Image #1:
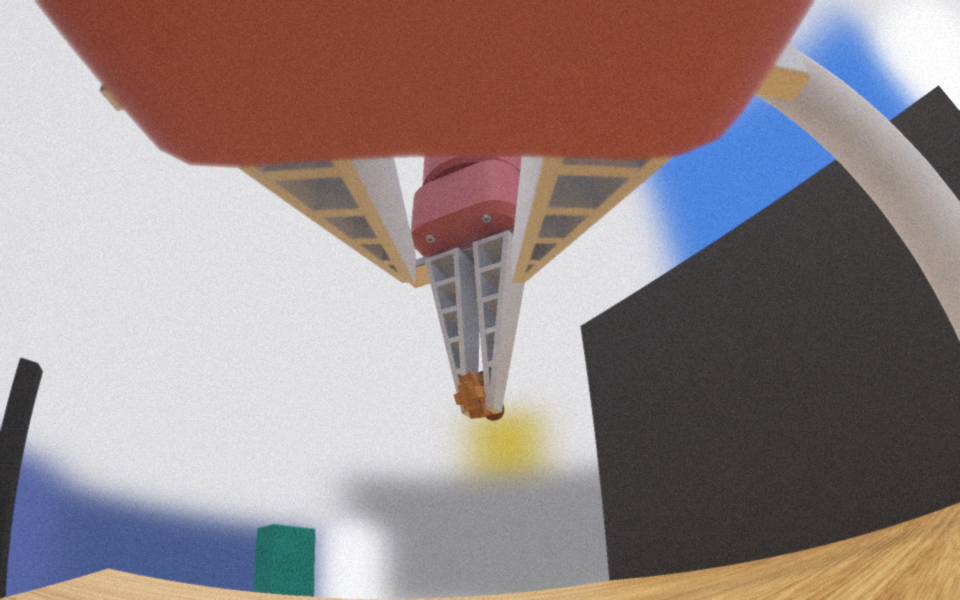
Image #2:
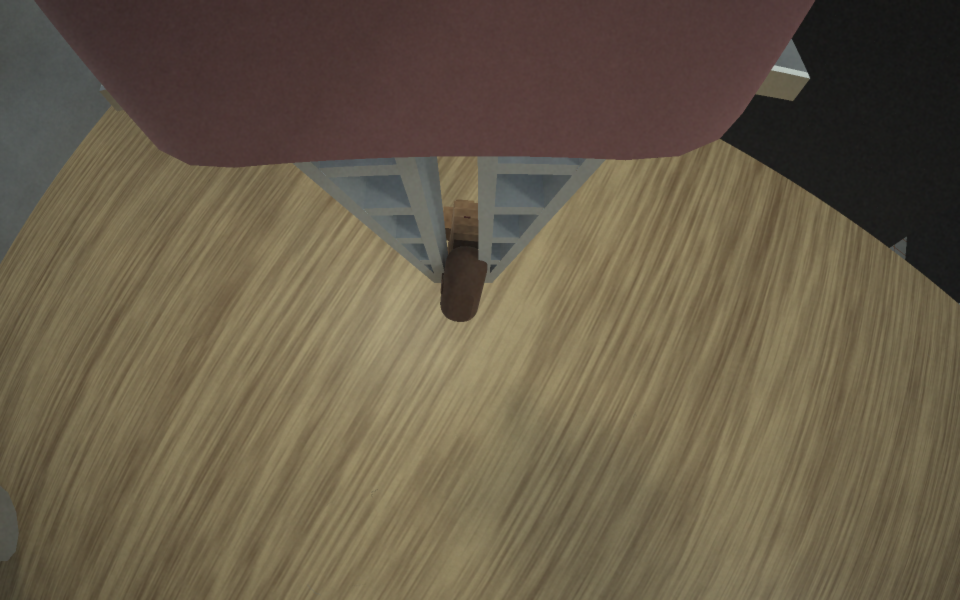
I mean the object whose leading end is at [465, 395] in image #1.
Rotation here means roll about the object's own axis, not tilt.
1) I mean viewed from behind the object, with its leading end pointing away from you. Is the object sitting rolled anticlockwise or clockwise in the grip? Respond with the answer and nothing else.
Clockwise

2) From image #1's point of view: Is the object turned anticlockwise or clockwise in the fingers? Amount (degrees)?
8° anticlockwise
